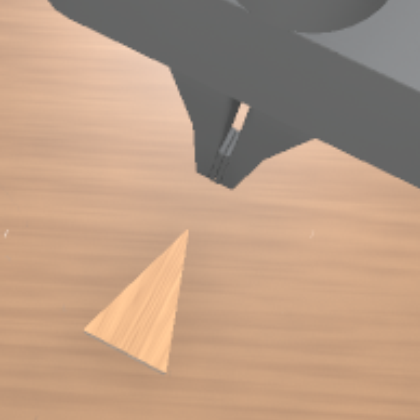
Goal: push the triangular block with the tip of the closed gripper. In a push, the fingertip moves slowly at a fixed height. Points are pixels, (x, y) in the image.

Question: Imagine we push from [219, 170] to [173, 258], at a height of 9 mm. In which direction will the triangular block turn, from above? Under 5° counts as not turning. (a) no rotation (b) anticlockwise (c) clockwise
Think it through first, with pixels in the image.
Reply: In the image, it goes mostly down.
The center of mass is at [145, 311].
The push's line passes through the center of mass.
Pushing down, through the center of mass, slides it with almost no turn.
Answer: a
